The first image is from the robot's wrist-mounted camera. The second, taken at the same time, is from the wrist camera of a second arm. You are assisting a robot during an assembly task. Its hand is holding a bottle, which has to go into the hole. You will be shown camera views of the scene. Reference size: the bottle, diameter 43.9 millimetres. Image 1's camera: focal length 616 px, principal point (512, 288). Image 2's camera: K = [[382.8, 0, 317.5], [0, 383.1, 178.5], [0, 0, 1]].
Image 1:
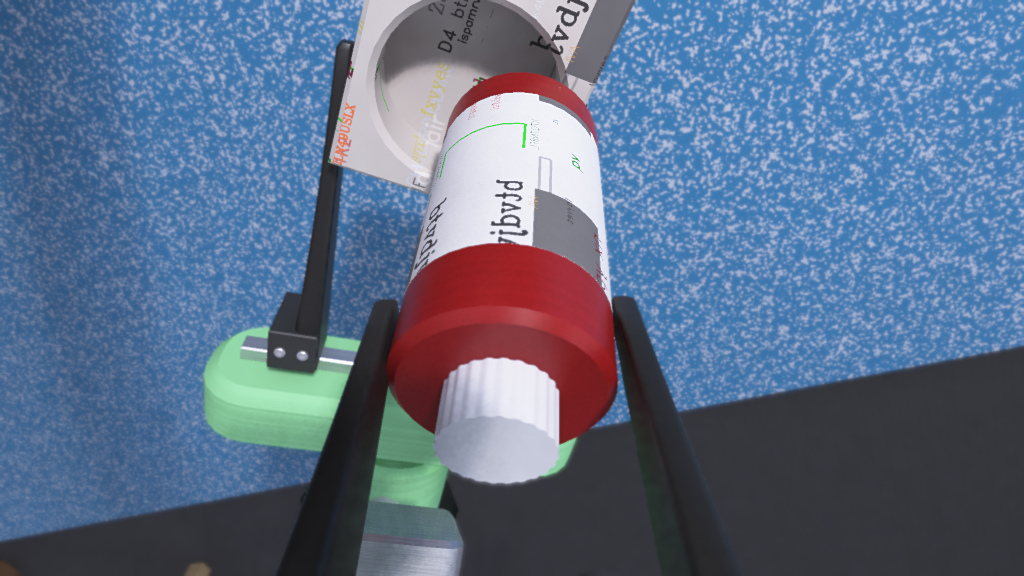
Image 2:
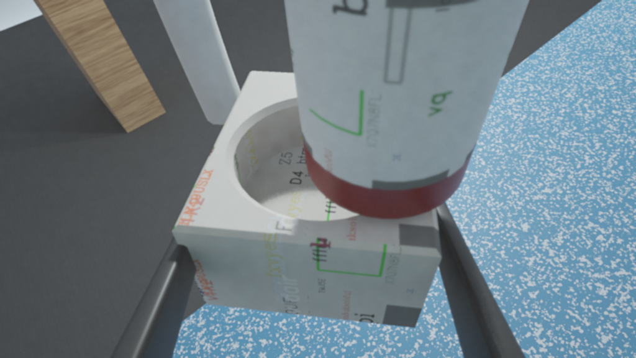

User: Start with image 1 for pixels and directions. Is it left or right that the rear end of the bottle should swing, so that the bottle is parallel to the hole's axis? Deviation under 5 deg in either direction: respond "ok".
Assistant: ok
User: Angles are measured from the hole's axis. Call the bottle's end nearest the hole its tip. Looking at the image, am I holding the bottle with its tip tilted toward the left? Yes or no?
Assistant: No
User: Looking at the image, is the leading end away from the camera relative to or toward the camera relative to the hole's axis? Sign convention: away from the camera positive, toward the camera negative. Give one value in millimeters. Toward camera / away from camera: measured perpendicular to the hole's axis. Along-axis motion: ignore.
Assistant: 11.3
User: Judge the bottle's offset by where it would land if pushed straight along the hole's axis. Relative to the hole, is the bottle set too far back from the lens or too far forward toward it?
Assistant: Too far back from the lens, 11.3 mm.
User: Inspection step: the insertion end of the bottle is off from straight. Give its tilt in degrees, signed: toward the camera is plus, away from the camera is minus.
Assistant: 5°
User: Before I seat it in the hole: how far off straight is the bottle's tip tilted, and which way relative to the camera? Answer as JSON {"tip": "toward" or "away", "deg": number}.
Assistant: {"tip": "toward", "deg": 5}
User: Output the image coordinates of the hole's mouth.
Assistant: (468, 99)
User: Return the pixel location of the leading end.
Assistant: (521, 141)
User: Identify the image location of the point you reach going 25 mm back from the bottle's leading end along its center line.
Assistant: (517, 190)
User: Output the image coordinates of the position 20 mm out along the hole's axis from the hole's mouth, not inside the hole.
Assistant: (465, 129)
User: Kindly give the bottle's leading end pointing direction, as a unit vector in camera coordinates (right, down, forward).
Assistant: [0.05, -0.69, 0.72]
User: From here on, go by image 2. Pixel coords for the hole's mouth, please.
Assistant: (321, 147)
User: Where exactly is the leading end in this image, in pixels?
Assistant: (383, 157)
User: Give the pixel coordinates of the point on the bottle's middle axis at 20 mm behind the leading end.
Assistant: (389, 102)
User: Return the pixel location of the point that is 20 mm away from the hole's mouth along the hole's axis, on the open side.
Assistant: (320, 89)
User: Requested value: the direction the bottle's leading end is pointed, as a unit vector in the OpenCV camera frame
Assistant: [0.06, 0.63, 0.77]
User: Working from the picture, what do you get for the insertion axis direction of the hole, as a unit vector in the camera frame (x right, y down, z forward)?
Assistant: [0.02, 0.71, 0.71]
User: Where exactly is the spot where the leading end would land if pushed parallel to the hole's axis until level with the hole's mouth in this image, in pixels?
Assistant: (382, 163)
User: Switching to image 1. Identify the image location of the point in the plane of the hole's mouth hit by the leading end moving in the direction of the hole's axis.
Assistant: (521, 137)
